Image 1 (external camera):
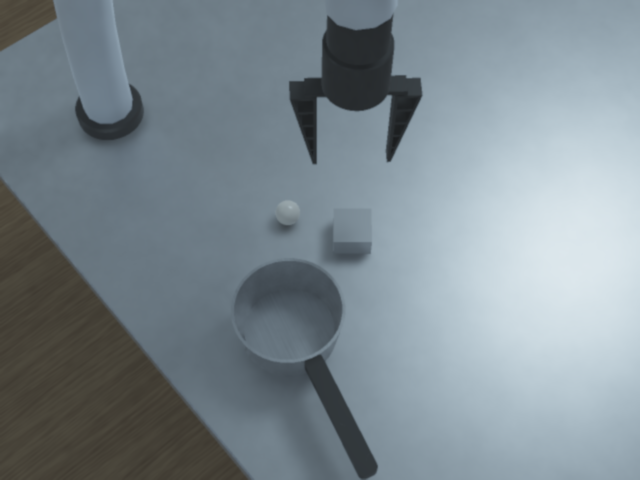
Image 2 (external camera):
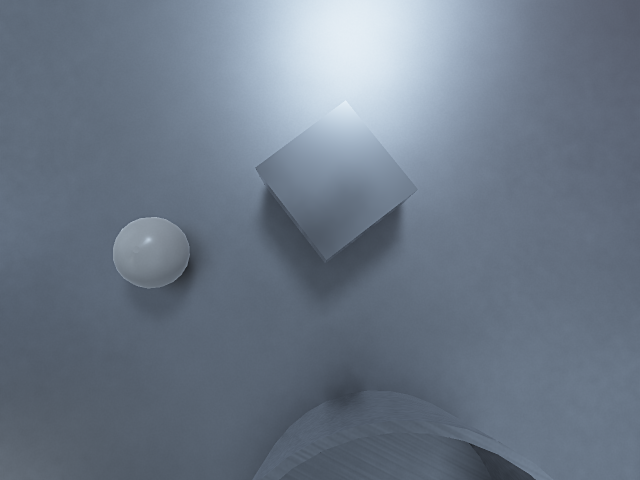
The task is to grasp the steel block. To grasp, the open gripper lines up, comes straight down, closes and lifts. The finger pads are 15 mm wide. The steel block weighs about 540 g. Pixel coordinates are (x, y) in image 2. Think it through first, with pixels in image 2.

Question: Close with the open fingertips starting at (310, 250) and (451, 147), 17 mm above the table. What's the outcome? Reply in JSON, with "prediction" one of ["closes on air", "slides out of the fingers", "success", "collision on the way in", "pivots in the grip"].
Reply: Way in: clear.
The fingers overlap it by 13 mm from their tips.
Width at the pads: 48 mm
Once gripped, the pads press on it head-on.
Weight: about 540 g
Center of mass: (334, 187), 19 mm horizontally from the middle of where it's gripped
The pads can hold that.
Answer: {"prediction": "success"}
